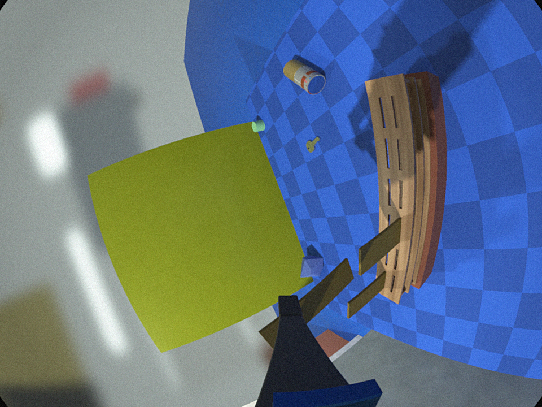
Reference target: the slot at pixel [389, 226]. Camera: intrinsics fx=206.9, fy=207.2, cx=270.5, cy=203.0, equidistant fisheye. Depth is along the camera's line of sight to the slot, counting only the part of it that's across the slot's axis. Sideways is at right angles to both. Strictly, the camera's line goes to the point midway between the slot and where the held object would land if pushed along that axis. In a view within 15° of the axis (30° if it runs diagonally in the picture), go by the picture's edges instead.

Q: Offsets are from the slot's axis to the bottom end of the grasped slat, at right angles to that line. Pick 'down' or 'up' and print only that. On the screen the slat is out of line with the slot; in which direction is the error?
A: down
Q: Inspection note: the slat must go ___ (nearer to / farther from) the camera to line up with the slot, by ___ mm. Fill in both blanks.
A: Nearer to, 27 mm
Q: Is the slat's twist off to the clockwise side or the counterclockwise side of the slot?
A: counterclockwise
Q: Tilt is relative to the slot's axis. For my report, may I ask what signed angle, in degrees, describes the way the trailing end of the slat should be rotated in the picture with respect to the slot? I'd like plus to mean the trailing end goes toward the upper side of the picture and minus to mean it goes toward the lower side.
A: +9°
